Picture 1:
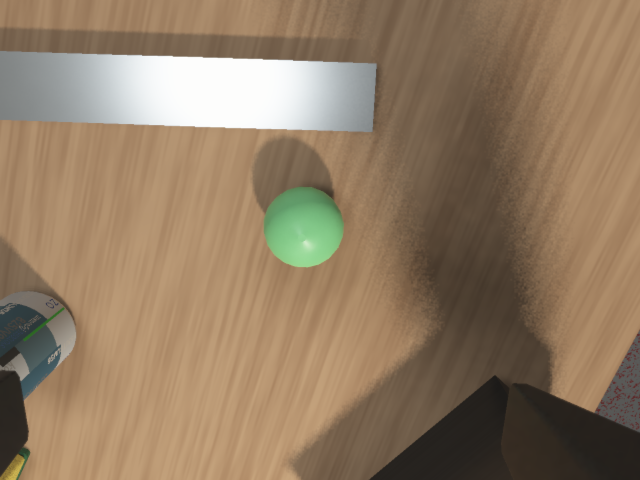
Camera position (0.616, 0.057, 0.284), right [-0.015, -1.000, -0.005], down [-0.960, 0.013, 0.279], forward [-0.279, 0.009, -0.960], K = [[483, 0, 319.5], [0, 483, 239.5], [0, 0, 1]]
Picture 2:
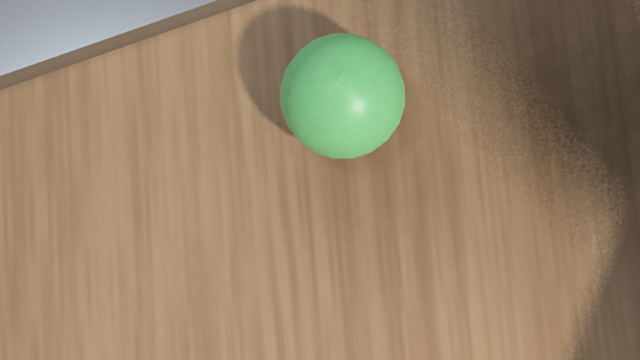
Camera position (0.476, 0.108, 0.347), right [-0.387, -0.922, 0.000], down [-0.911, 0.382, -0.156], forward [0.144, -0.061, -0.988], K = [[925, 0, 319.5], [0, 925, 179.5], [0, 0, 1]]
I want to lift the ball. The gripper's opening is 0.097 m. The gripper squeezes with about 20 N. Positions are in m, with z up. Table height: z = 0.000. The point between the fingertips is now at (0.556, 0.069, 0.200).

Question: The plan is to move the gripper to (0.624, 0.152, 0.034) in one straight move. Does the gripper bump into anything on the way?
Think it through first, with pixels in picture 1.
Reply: Path of the gripper's tip: (265, 410) to (129, 86)
Height above the table: 0.200 m to 0.034 m
Nothing is in the way.
Answer: No
